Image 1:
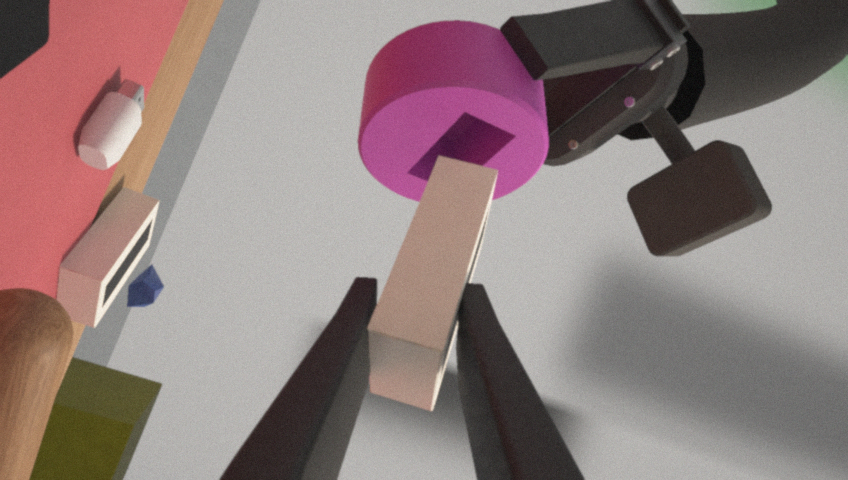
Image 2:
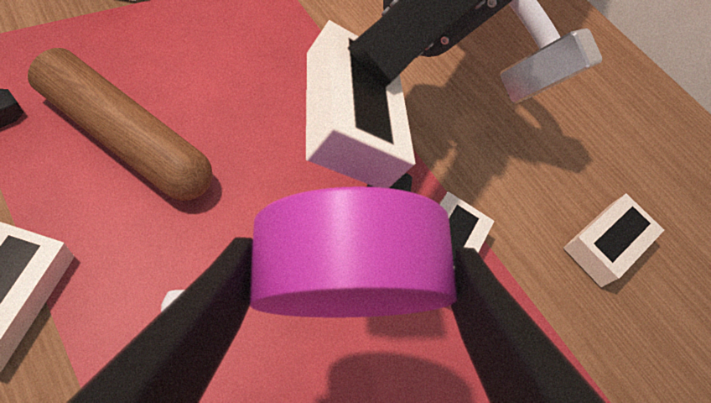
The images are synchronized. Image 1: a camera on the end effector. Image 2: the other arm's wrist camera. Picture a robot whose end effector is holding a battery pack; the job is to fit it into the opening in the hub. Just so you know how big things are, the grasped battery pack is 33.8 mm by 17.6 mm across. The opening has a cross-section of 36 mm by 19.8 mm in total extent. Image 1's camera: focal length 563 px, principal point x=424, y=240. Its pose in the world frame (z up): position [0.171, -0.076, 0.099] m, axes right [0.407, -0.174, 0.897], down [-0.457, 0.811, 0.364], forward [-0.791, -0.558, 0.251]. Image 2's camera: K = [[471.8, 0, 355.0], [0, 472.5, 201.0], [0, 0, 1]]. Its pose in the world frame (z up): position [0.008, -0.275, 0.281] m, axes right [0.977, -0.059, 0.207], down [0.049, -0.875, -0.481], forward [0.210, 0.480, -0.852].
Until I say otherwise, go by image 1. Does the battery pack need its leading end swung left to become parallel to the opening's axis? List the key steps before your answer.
Leading end at x=462, y=201
50 mm back along its center line: x=415, y=337
If it were straight, that would be at x=461, y=356
The difference has a component of 46.0 px left
At about 3.83 px/mm, that's 46.0 / 3.83 = 12.0 mm
Its tail end leans asin(12.0 / 50) = 14° that way, so its leading end points right
So: Yes
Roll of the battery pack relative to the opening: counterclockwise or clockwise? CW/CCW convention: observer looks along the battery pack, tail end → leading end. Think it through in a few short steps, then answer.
Across its leading end, its midline runs from x=436, y=195 to x=488, y=208
Matched to the opening, that would run from x=440, y=186 to x=483, y=216
So it's rolled about 29° counterclockwise
So: Counterclockwise
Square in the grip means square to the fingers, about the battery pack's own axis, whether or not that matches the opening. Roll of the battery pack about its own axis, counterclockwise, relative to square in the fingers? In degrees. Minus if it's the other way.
-1
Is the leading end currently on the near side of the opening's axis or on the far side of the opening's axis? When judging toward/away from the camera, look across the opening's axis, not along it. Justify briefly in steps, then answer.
Image 1: leading end at x=462, y=201, opening at x=458, y=155
Image 2: leading end at x=361, y=162, opening at x=355, y=219
Let g be the gap along the axis, d the offset away from image 1's camera, and s the offset to the right in image 1
s ≈ 1.2 mm
In image 1 it looks 14.3 mm out along the axis: 0.77 g + 0.64 d = 14.3
In image 2 it looks 2.7 mm across the axis (right is positive): -0.77 d + 0.64 s = 2.7
Solving: g = 20.7 mm, d = -2.5 mm
So: Near side
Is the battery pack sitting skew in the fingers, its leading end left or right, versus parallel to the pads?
Right
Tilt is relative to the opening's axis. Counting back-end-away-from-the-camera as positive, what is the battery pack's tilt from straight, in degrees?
-9 degrees
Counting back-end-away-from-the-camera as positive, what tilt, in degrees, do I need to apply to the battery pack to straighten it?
9 degrees
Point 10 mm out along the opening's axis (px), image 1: x=458, y=179
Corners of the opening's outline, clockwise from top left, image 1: x=464, y=111, x=516, y=135, x=453, y=191, x=406, y=173
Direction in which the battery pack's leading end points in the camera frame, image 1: [0.28, -0.74, 0.61]
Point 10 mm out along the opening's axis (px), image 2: x=354, y=190
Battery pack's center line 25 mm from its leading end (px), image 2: x=357, y=113
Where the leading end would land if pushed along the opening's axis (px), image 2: x=363, y=219
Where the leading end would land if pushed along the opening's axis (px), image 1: x=462, y=150
